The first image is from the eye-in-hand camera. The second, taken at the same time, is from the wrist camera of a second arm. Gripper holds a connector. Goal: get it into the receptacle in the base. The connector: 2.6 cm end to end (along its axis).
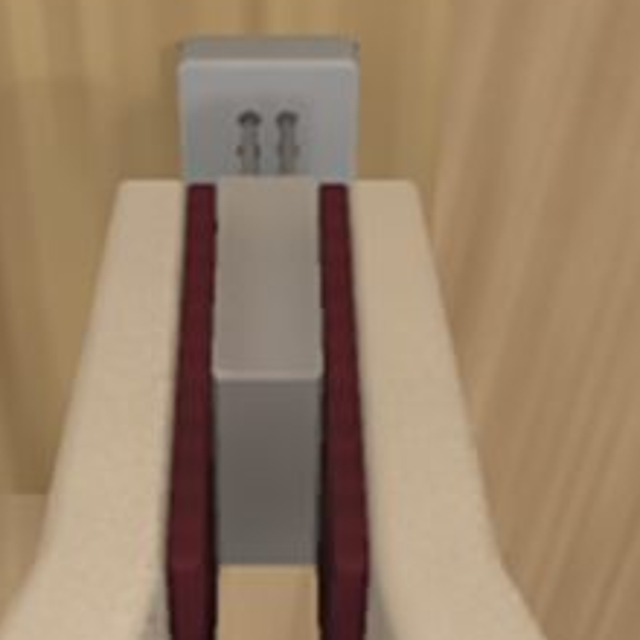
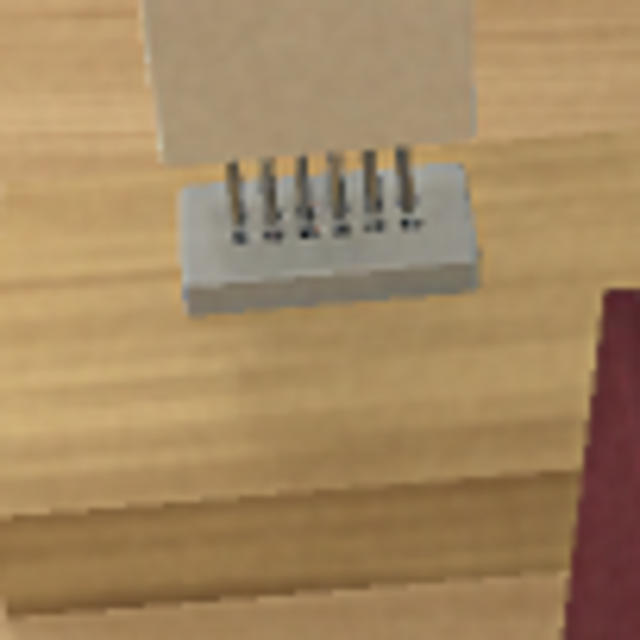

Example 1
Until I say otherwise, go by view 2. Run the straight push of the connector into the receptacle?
Yes. It's lined up and straight, so slide it straight in.
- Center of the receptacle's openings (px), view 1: x=268, y=196
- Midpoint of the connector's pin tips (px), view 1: x=268, y=204
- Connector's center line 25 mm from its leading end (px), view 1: x=267, y=466
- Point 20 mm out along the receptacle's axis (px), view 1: x=268, y=394
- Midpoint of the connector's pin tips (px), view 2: x=321, y=207
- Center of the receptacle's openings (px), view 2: x=325, y=219
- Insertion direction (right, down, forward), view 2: [0.08, 0.72, 0.69]
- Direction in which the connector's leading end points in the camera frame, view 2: [0.08, 0.72, 0.69]
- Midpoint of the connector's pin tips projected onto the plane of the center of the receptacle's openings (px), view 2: x=322, y=219
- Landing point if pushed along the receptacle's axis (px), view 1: x=268, y=193
